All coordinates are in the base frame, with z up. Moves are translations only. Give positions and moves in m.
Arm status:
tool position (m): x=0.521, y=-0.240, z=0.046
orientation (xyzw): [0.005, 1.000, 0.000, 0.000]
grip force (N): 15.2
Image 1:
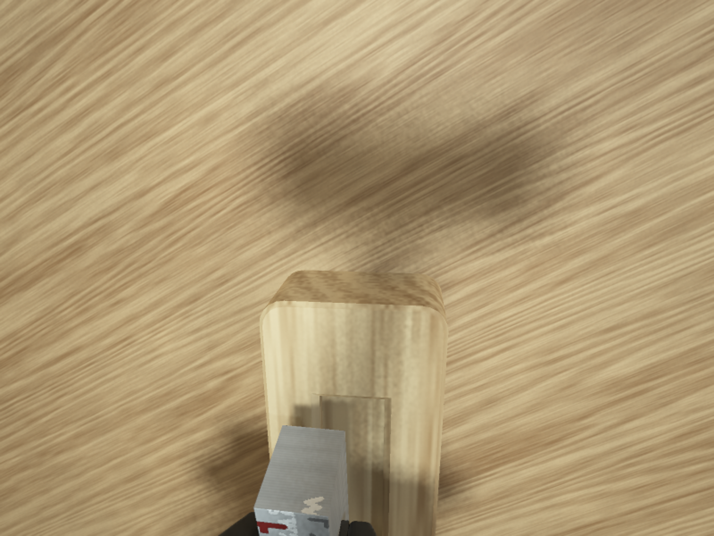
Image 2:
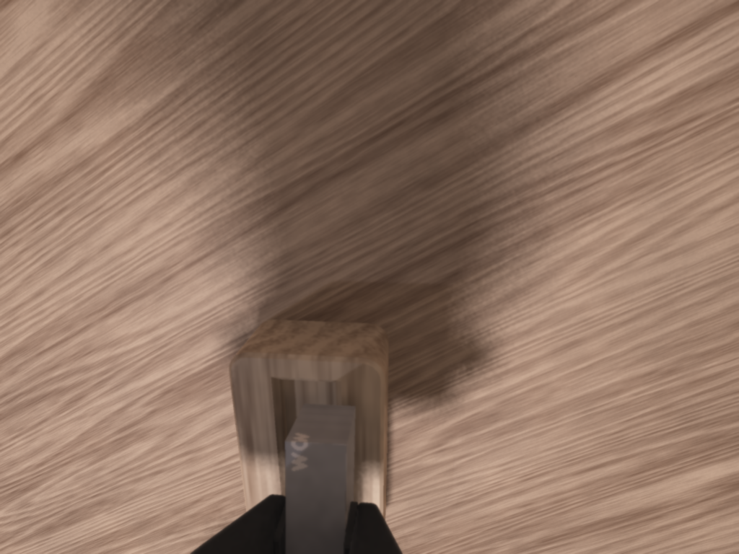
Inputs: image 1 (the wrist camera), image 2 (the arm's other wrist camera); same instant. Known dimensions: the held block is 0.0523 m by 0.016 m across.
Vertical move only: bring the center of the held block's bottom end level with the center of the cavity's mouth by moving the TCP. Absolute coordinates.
x=0.521, y=-0.240, z=0.038
